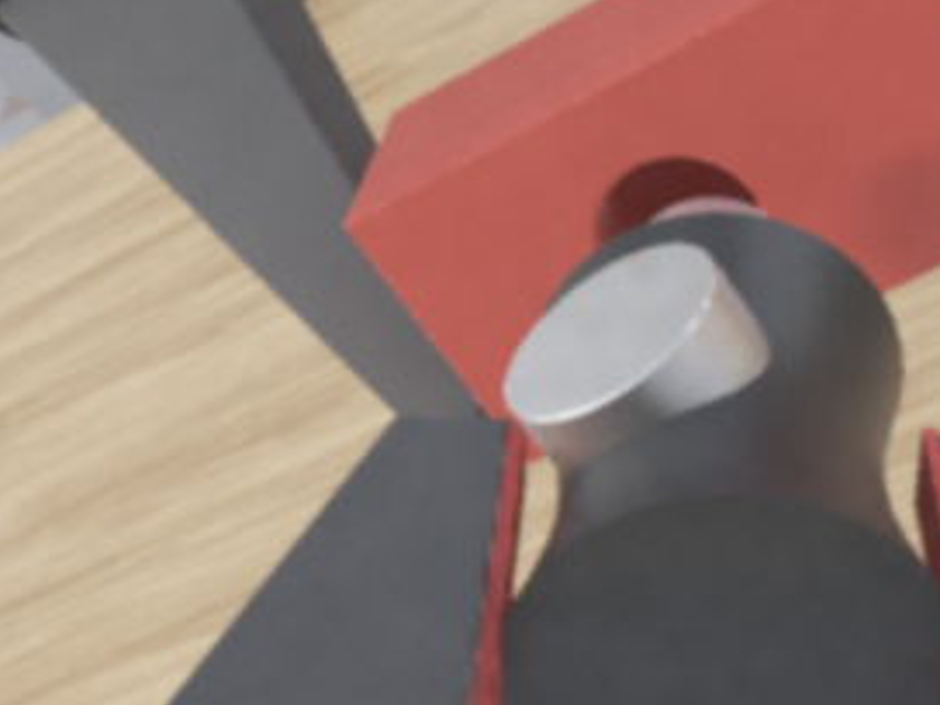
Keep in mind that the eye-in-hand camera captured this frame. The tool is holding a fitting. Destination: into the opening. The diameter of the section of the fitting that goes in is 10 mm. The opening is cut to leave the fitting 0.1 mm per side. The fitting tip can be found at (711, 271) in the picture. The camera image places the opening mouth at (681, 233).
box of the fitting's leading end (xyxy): [630, 198, 793, 341]
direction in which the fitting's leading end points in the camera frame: [0.01, -0.37, 0.93]
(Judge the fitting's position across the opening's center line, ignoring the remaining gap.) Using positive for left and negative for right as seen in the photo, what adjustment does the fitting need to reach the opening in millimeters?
+2 mm
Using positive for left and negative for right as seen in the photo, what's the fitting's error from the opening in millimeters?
-2 mm
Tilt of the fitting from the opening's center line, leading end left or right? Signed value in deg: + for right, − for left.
-3
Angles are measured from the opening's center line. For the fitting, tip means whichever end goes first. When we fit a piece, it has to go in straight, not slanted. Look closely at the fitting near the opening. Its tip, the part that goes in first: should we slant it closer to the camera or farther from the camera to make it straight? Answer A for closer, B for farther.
A
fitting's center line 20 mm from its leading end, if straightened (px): (699, 498)
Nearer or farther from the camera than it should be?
nearer
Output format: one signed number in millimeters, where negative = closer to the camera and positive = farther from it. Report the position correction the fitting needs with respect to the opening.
2
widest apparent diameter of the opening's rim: 166 px
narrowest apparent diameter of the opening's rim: 142 px
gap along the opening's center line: 7 mm
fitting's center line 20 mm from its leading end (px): (721, 490)
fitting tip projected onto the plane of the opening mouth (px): (715, 207)
